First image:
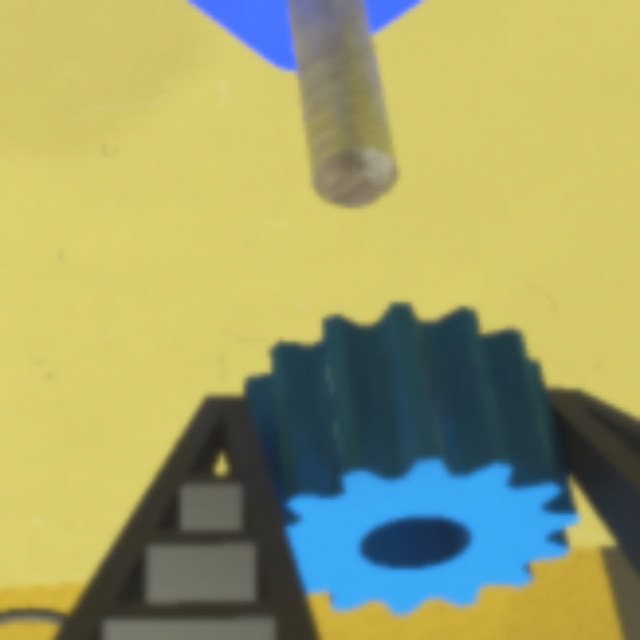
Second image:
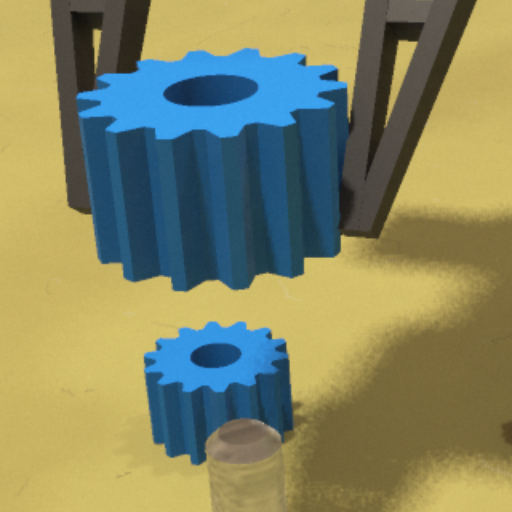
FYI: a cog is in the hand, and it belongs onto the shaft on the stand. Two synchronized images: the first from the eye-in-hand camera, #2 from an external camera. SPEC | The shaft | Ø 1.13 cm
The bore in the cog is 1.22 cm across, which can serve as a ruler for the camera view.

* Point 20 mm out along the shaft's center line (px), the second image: (231, 309)
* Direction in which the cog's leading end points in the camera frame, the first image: [0.00, -0.77, 0.64]
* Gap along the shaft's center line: 31.6 mm
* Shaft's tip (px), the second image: (242, 431)

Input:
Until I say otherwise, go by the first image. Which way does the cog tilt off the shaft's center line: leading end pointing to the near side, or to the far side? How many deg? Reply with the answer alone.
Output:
0°

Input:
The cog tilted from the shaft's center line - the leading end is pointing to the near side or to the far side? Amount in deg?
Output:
0°
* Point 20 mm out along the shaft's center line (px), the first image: (376, 311)
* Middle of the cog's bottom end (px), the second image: (223, 233)
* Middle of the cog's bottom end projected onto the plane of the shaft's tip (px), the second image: (241, 432)
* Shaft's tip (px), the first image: (356, 189)
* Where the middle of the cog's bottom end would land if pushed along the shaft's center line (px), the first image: (355, 191)
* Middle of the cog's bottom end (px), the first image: (388, 391)

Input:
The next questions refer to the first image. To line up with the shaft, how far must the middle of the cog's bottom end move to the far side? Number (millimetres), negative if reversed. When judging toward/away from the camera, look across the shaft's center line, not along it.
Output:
-0.2
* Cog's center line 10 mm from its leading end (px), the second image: (217, 163)
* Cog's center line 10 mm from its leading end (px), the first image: (401, 465)
